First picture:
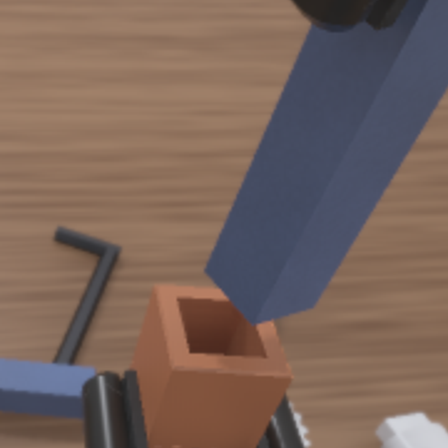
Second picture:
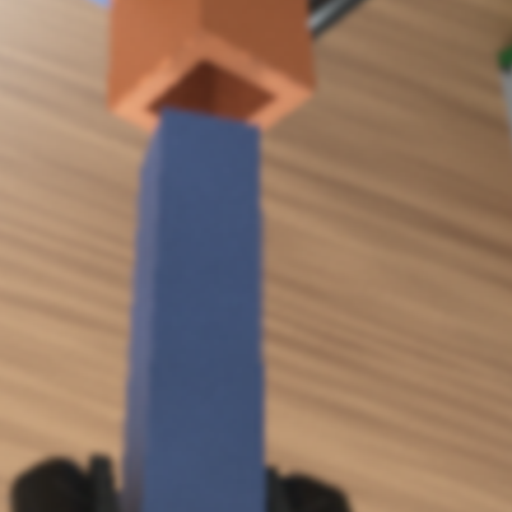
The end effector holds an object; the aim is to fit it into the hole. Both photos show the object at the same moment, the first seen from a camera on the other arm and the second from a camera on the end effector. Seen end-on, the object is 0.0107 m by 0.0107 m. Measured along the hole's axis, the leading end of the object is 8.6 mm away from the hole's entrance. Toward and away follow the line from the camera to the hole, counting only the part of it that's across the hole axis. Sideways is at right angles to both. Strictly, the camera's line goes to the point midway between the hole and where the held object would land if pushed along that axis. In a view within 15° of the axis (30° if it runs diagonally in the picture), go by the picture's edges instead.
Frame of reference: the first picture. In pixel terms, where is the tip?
(256, 290)
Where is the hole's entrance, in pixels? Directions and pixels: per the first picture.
(220, 326)
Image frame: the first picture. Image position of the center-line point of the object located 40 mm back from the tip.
(398, 18)
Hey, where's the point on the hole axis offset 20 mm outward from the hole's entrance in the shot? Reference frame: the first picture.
(261, 223)
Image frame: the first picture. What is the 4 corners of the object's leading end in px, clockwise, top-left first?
(203, 272), (261, 257), (312, 309), (251, 327)
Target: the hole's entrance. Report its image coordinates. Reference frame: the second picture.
(209, 102)
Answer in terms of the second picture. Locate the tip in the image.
(198, 145)
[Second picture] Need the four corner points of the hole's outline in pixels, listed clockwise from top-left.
(141, 108), (204, 57), (279, 96), (214, 145)
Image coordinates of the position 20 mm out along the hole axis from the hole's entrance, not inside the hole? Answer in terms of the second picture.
(215, 239)
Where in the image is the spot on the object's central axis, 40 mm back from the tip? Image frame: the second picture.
(190, 458)
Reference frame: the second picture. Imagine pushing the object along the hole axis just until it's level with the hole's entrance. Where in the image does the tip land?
(196, 89)
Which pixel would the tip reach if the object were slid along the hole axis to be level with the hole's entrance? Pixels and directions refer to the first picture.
(239, 331)
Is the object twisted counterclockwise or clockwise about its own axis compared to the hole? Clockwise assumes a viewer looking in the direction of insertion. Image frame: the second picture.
Counterclockwise
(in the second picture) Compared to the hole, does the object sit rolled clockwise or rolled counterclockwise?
Counterclockwise
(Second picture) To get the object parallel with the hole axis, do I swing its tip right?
No
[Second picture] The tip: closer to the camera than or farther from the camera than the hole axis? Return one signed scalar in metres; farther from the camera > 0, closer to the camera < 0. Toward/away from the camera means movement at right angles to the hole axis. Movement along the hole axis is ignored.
-0.0024
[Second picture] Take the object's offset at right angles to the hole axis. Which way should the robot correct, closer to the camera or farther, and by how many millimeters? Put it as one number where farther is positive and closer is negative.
+2.4 mm
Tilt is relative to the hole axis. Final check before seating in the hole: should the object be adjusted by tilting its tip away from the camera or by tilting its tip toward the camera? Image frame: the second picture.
It should be adjusted by tilting its tip 2.5° toward the camera.
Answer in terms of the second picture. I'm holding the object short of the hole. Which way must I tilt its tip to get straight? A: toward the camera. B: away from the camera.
A
